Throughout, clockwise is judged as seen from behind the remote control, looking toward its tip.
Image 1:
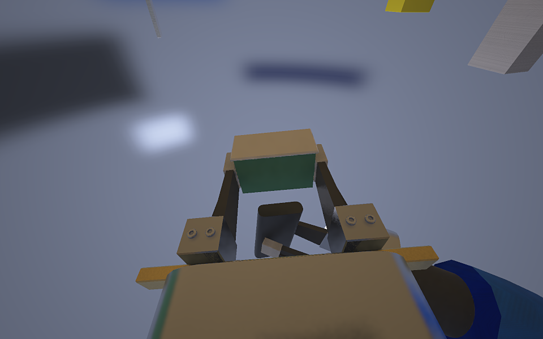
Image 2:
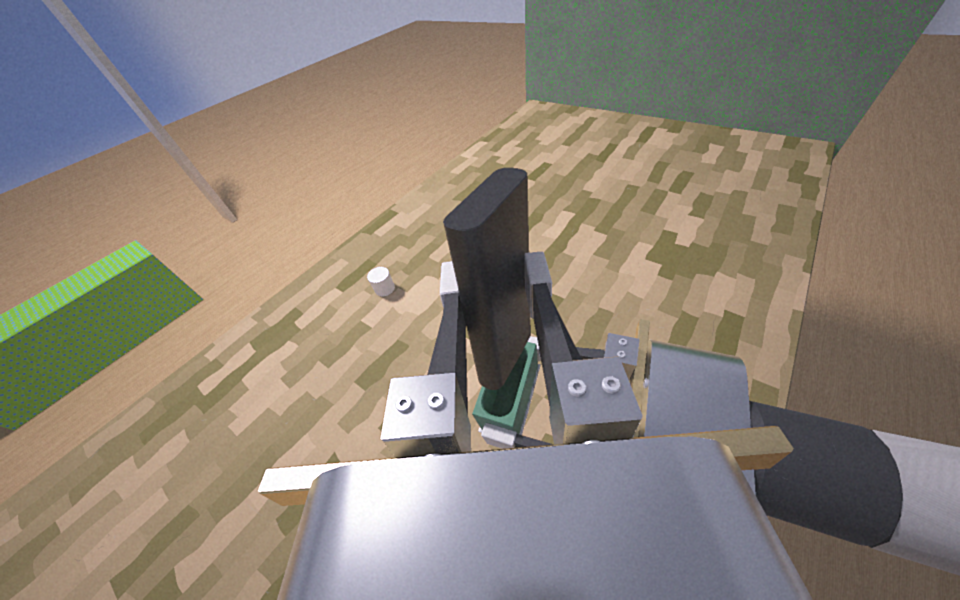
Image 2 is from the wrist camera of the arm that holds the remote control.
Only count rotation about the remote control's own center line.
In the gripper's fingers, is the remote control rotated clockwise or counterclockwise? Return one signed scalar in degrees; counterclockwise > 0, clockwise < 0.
-32

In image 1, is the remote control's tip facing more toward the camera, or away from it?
Toward

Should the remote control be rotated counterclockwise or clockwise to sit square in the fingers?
Counterclockwise
